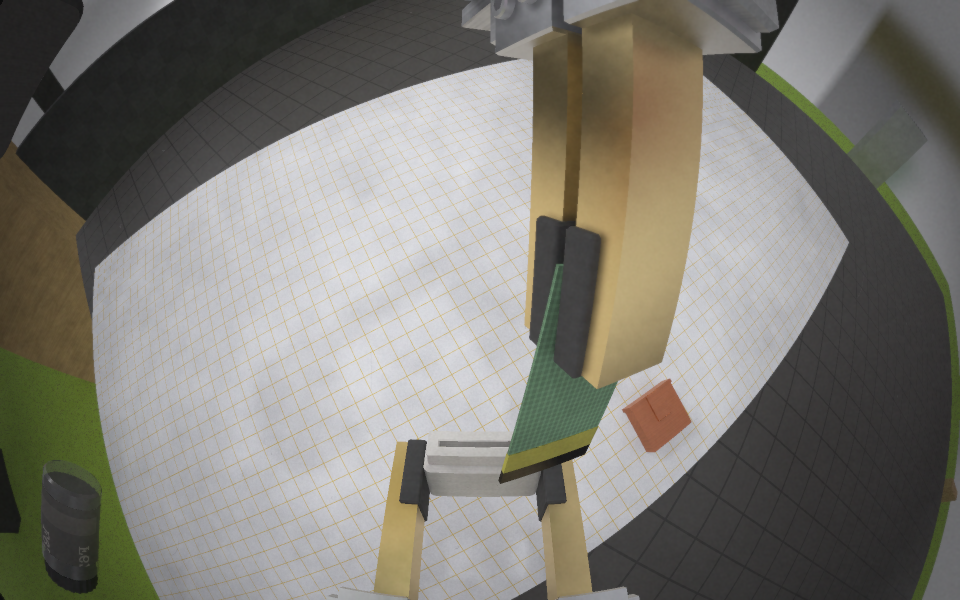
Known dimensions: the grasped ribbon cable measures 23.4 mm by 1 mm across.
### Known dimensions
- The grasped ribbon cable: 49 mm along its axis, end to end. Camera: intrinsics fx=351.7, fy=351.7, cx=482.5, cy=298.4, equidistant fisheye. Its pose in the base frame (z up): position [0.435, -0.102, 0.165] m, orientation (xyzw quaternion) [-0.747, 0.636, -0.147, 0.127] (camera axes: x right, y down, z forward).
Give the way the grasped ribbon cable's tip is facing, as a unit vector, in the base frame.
[-0.67, -0.01, -0.74]

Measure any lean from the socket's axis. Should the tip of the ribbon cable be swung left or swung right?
It should be swung right.

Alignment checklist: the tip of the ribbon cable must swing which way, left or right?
right

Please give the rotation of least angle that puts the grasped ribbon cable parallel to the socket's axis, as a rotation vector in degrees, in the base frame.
[-5, -6, 5]

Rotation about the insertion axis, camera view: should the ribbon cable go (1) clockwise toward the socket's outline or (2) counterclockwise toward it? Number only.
1

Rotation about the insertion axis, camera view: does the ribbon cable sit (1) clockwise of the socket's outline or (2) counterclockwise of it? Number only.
2

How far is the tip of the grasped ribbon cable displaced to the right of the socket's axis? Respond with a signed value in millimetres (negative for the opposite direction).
16.0

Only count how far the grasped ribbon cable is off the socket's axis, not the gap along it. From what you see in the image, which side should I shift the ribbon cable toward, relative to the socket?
The left

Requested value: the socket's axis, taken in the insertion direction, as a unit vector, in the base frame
[-0.58, -0.13, -0.80]

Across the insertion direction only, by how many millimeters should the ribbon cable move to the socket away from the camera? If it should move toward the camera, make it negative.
+13.2 mm

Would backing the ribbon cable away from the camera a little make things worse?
No

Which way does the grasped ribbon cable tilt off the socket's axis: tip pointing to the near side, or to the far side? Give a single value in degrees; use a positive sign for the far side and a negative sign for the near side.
-7

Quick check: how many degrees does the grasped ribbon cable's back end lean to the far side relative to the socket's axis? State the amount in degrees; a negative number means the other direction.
7
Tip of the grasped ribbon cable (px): (544, 467)
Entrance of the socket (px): (482, 443)
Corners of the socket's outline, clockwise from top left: (439, 440), (526, 440), (527, 445), (438, 445)
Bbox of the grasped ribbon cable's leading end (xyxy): [498, 451, 584, 484]
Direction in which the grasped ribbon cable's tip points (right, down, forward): [-0.14, 0.89, 0.43]
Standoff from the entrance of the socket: 11.3 mm
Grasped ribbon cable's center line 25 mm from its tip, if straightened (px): (561, 394)
